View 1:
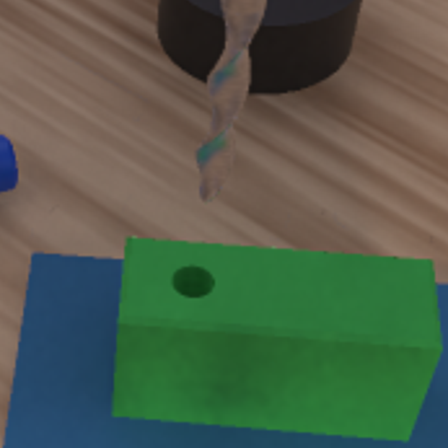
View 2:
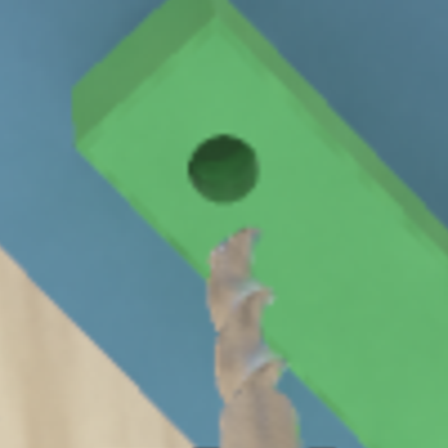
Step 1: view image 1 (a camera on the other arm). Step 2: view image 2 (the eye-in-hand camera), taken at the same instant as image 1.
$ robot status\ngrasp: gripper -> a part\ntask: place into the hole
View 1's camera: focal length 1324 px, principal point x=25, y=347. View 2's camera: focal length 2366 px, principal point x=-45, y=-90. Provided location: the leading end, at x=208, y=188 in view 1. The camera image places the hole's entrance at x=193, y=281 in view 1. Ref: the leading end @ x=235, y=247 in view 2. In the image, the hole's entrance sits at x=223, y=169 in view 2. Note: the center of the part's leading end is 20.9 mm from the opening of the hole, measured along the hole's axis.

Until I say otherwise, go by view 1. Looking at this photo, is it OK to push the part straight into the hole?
No. Swing the part's tail end 4.0 degrees further from the camera, pivoting on its leading end. Move the part 1 mm further from the camera. Then push it straight in.
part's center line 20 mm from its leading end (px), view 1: x=227, y=83
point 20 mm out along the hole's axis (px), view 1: x=205, y=187
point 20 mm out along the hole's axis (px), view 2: x=242, y=231
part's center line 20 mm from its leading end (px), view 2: x=248, y=343
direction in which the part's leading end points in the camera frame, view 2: [0.07, -0.22, 0.97]
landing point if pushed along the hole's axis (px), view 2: x=217, y=180
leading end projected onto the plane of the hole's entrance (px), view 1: x=195, y=287

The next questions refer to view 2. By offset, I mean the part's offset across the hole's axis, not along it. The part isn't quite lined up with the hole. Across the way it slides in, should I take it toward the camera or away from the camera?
toward

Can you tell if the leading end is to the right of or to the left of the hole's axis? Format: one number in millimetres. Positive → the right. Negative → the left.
-1

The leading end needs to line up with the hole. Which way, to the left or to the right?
right
